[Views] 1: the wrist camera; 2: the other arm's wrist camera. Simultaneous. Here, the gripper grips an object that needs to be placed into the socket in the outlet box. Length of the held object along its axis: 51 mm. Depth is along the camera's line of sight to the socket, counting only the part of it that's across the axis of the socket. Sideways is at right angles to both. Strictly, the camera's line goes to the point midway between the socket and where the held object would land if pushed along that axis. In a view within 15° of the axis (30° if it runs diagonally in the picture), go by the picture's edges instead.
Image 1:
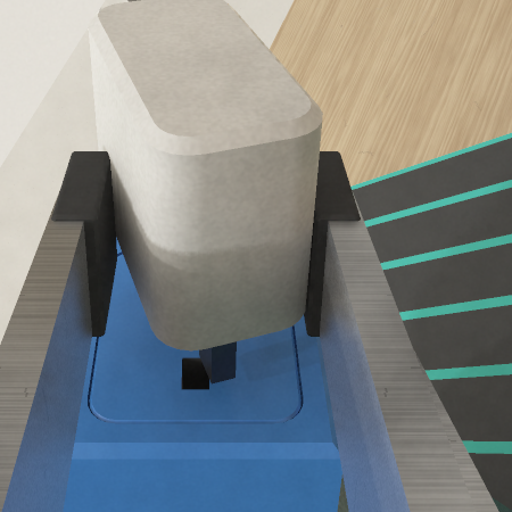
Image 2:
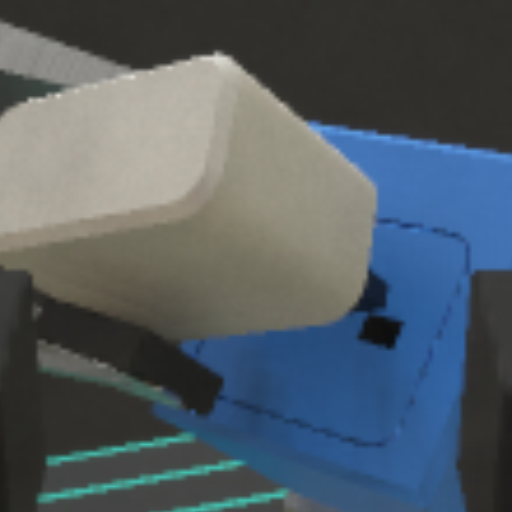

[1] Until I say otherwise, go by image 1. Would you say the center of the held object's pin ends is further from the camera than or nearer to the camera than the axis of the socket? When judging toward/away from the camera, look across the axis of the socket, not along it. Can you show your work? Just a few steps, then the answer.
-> Image 1: tip at (196, 322), socket at (196, 325)
Image 2: tip at (308, 308), socket at (323, 315)
Let g be the gap along the axis, d the offset away from image 1's camera, and s the offset to the right in image 1
s ≈ 0.0 mm
In image 1 it looks 0.6 mm out along the axis: 0.72 g + 0.69 d = 0.6
In image 2 it looks 2.5 mm out along the axis: 0.65 g - 0.72 d - 0.23 s = 2.5
Solving: g = 2.2 mm, d = -1.5 mm
Answer: Nearer

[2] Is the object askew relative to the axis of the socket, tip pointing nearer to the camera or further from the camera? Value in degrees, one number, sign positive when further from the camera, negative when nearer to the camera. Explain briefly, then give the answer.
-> If it were straight, the object would be seen about 47° from end-on
It's seen about 45° from end-on
Its rear end leans 47 - 45 = 2° nearer to the camera, so its tip points further from the camera
Answer: +2

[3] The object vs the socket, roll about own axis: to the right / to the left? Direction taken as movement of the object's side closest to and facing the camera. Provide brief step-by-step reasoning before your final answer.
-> Across its tip, its midline runs from (185, 324) to (207, 319)
Matched to the socket, that would run from (184, 322) to (208, 322)
So it's rolled about 18° to the right
Answer: Right

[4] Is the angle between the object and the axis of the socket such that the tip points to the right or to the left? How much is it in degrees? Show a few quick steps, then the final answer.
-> Tip at (196, 322)
50 mm back along its center line: (194, 60)
If it were straight, that would be at (194, 56)
The difference has a component of 0.3 px to the right
At about 7.21 px/mm, that's 0.3 / 7.21 = 0.0 mm
Its rear end leans asin(0.0 / 50) = 0° that way
Answer: 0°

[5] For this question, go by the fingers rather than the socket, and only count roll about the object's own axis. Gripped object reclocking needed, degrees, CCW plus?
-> -18°

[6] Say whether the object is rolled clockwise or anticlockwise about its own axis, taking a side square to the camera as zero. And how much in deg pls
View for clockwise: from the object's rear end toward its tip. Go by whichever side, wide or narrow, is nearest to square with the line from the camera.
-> Anticlockwise, 17°
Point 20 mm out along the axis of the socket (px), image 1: (195, 234)
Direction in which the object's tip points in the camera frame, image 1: [0.00, 0.83, 0.55]
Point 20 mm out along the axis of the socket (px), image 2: (249, 261)
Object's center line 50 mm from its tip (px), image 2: (92, 154)
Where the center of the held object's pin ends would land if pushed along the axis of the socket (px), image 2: (316, 314)
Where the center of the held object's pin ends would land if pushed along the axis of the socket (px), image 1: (196, 331)
